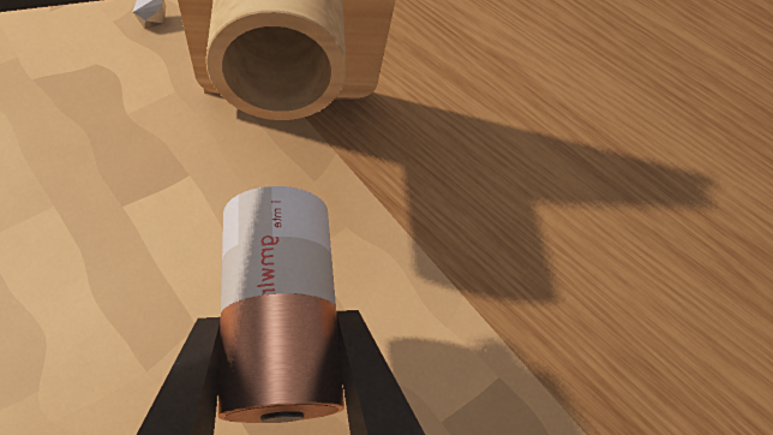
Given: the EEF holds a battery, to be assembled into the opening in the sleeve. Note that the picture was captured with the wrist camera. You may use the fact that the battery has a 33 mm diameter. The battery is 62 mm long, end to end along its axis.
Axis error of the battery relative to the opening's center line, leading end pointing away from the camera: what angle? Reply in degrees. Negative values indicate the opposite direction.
0.0
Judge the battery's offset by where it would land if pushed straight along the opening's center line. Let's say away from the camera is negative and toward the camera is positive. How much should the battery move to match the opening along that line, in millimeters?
+22.4 mm
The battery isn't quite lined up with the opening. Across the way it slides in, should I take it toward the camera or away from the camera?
toward
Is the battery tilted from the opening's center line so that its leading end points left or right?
left
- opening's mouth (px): (277, 73)
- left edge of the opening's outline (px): (222, 69)
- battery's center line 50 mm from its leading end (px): (281, 372)
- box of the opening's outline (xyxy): [221, 26, 331, 111]
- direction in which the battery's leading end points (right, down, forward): [-0.08, -0.89, 0.44]
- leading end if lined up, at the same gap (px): (274, 172)
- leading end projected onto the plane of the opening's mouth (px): (278, 122)
